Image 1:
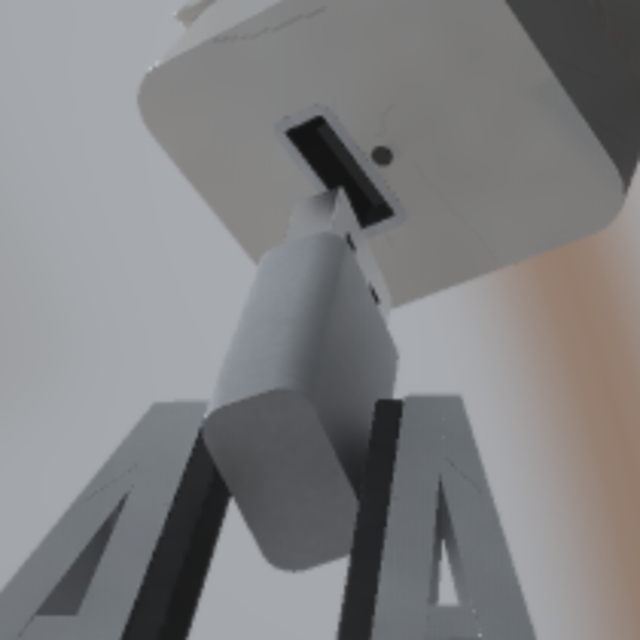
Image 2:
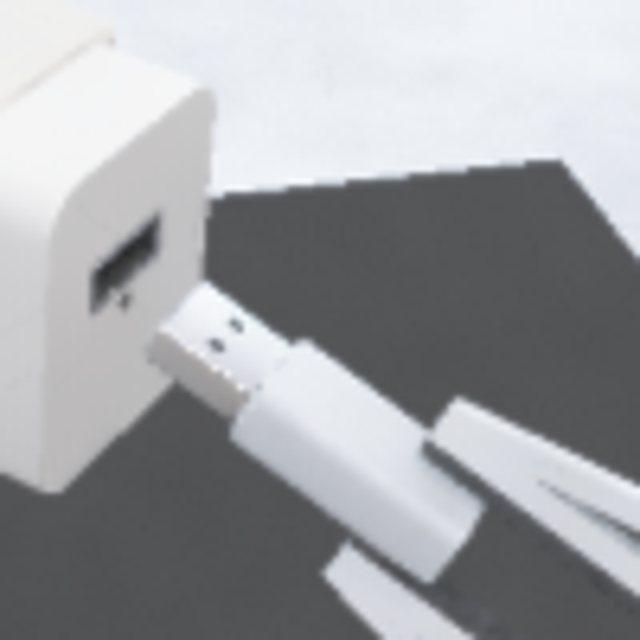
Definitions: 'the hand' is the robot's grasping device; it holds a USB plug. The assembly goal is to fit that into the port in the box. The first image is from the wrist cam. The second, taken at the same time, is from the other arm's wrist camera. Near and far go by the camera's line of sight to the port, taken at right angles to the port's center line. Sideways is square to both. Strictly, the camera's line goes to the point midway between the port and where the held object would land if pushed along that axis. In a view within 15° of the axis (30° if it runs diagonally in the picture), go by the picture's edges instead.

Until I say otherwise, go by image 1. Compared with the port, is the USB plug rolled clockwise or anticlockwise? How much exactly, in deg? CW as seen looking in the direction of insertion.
11 deg clockwise
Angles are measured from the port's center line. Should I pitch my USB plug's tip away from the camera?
No.
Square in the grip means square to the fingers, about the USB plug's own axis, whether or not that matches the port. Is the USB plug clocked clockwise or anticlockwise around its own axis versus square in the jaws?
anticlockwise
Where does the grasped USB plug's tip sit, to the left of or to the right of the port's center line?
right
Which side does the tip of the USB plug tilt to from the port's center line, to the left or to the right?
left
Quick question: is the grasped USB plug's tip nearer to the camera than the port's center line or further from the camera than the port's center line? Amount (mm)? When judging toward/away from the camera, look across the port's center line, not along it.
0.5 mm further
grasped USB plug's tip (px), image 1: (345, 251)
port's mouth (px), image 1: (340, 173)
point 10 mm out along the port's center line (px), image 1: (299, 236)
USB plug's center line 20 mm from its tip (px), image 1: (318, 358)
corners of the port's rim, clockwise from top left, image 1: (283, 131), (321, 113), (396, 214), (359, 230)
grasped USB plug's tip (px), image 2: (172, 317)
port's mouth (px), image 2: (126, 260)
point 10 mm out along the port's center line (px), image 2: (207, 294)
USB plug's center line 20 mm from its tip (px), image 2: (327, 433)
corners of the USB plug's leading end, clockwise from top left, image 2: (158, 324), (204, 280), (184, 311), (138, 355)
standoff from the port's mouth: 8.1 mm
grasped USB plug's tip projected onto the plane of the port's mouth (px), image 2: (106, 289)
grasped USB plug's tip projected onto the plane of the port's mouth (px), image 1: (376, 199)
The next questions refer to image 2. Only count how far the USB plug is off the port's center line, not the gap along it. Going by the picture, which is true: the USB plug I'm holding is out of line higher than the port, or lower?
lower
